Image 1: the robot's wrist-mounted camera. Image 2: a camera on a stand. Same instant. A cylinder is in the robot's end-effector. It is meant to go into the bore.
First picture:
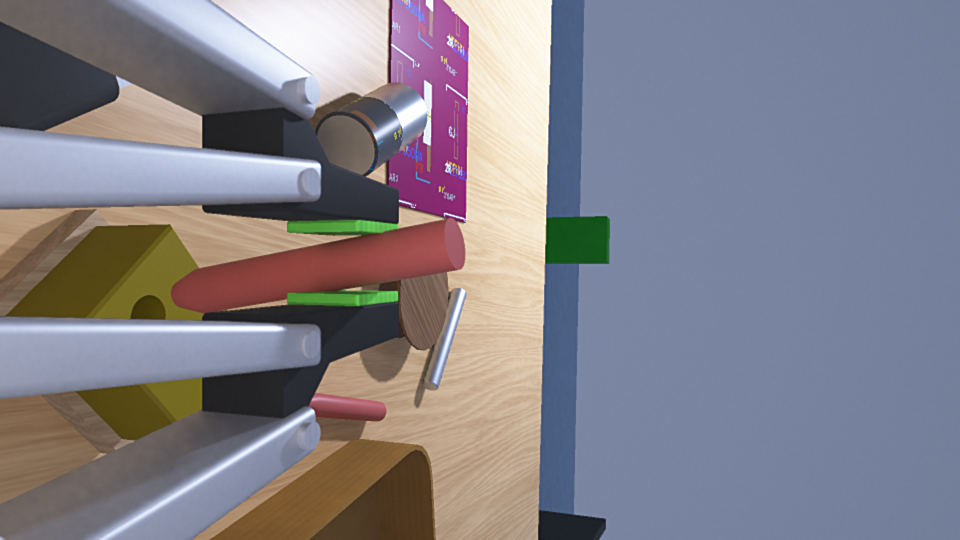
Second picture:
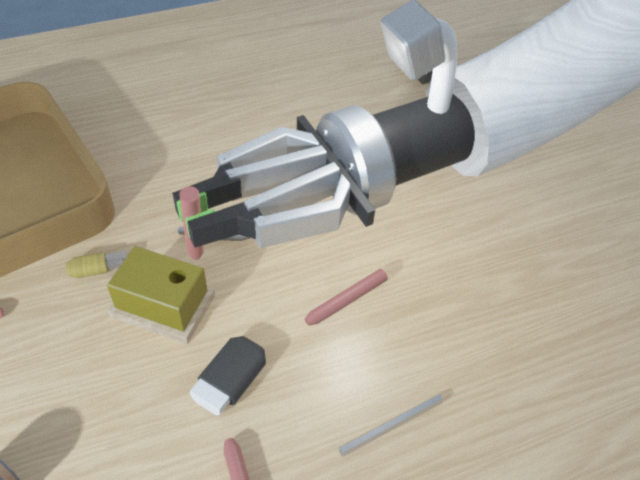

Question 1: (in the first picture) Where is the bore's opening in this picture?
[148, 317]

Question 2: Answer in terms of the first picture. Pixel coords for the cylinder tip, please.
[181, 294]

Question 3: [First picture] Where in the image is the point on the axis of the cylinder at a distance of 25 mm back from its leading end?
[267, 278]

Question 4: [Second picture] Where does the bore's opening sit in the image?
[177, 276]

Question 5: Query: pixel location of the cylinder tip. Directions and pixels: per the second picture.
[195, 255]

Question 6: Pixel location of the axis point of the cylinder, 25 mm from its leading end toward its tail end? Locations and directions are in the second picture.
[193, 236]

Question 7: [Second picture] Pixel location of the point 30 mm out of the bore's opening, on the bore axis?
[171, 249]

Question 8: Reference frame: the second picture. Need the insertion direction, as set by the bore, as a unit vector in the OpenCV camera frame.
[-0.04, 0.63, 0.78]

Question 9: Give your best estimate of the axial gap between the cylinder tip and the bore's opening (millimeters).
23.9

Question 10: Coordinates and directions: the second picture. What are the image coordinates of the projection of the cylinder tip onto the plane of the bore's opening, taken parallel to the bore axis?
[199, 277]

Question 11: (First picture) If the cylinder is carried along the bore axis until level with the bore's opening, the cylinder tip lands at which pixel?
[105, 293]

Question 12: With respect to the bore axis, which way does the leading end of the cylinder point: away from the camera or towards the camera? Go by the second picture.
Away

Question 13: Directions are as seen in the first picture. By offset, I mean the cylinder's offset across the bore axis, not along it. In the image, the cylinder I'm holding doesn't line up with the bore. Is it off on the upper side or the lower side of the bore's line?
upper

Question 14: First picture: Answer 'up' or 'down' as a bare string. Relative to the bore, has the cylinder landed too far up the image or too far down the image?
up
